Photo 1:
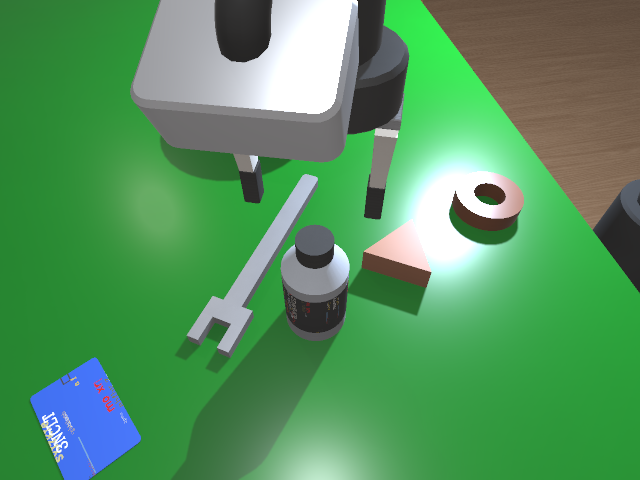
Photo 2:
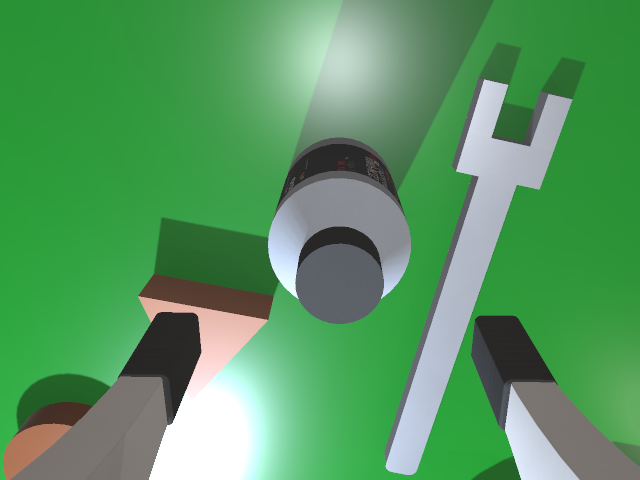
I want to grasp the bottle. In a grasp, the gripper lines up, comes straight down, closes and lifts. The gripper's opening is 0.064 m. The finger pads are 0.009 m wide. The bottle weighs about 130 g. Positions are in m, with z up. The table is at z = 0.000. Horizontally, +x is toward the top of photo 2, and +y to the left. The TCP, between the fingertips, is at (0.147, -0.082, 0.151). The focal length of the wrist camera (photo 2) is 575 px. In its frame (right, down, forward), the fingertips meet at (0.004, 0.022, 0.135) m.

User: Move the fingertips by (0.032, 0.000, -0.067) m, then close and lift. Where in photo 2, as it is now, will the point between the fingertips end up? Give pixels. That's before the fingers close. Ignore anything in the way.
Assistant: (335, 141)

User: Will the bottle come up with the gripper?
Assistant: No

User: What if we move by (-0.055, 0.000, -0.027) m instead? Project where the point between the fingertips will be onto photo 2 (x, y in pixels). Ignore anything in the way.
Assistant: (333, 444)

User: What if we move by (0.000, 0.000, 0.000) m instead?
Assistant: (336, 335)
